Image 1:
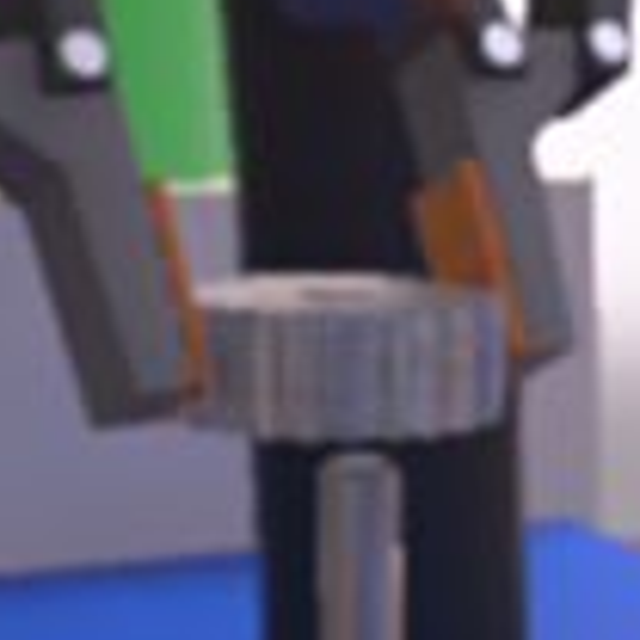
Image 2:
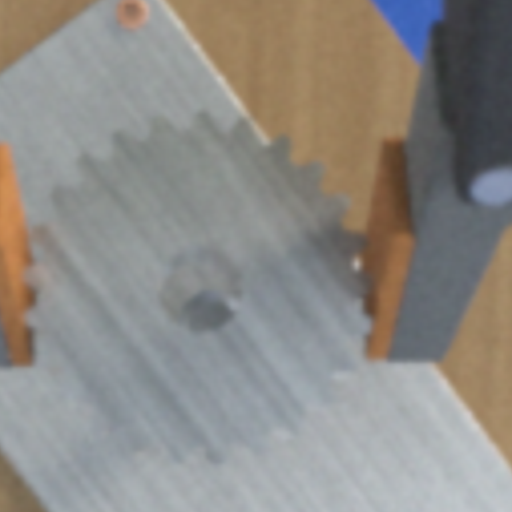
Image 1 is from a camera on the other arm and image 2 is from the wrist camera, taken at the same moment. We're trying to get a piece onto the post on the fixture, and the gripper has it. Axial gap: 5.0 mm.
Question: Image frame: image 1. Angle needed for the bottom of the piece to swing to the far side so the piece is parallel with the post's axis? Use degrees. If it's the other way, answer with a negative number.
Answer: +1

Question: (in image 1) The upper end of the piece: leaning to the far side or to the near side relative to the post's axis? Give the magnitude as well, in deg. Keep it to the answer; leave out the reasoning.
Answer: 1 degree to the far side

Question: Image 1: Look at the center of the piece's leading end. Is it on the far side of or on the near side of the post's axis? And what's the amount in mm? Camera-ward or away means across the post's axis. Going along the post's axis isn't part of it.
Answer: 0.7 mm to the far side

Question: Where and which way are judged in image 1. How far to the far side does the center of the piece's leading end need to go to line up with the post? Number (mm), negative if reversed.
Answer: -0.7

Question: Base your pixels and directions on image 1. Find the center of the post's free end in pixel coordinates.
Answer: (357, 460)

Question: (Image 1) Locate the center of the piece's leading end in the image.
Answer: (333, 413)

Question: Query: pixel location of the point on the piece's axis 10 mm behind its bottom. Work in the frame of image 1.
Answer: (334, 320)

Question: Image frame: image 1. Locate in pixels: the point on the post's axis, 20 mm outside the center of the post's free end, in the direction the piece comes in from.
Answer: (354, 274)

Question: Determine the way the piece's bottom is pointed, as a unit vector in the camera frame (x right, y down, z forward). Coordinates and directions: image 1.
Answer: [-0.03, 0.99, 0.10]

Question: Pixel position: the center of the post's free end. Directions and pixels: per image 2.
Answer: (212, 323)

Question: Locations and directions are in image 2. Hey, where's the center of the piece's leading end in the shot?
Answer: (196, 302)

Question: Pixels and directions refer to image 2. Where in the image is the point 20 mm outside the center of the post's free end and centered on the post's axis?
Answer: (214, 305)

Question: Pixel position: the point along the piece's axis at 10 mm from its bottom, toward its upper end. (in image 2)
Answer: (199, 292)

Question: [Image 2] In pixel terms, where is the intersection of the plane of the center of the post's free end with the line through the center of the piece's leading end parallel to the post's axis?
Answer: (196, 307)

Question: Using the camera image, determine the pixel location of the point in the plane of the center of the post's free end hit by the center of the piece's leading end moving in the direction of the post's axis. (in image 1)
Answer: (333, 459)
